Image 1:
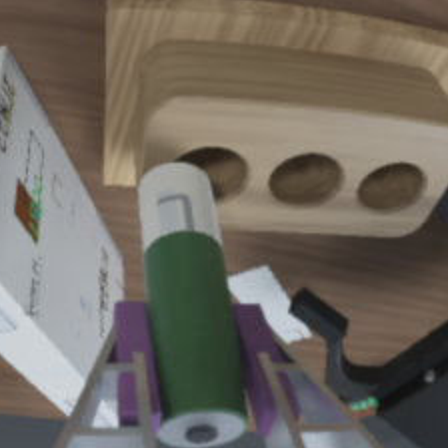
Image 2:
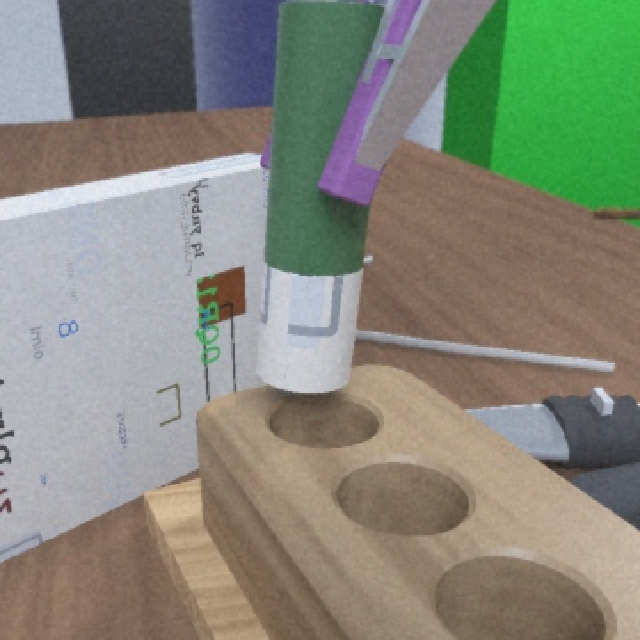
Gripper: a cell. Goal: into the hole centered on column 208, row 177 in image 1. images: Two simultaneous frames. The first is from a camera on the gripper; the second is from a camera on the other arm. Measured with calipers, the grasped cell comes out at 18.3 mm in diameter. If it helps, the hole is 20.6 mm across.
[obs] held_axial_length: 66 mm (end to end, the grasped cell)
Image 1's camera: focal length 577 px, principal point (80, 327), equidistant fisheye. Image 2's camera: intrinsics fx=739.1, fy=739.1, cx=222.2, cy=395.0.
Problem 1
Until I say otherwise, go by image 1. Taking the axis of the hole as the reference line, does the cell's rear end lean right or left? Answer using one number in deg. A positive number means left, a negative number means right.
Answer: -1

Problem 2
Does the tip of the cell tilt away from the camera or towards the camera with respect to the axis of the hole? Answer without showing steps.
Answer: Away

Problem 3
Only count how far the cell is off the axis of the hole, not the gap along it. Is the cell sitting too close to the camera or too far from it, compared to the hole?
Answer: Too close
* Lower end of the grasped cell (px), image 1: (174, 189)
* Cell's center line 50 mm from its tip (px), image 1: (195, 362)
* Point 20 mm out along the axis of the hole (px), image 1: (218, 238)
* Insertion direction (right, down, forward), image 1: [0.01, -0.88, 0.48]
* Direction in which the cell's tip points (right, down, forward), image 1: [0.02, -0.83, 0.56]
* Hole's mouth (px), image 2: (323, 417)
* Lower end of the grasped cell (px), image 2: (302, 375)
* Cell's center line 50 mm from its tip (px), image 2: (327, 104)
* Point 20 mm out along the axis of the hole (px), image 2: (325, 318)
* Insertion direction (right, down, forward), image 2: [0.05, 0.89, 0.45]
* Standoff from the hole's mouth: 5 mm
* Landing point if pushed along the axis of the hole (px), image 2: (302, 396)
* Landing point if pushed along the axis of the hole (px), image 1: (172, 175)

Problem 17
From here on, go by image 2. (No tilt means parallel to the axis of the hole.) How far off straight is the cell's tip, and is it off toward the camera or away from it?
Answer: 2°, toward the camera

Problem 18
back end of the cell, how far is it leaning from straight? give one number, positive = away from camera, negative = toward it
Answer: +2°

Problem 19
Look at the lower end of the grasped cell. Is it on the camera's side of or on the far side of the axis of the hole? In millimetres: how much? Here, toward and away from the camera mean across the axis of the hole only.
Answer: Far side, 9 mm

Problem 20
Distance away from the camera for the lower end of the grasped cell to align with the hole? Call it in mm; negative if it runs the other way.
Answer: -9

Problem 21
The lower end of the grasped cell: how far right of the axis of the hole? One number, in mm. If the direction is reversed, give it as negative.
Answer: -4

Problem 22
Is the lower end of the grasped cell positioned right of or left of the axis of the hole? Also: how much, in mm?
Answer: Left, 4 mm
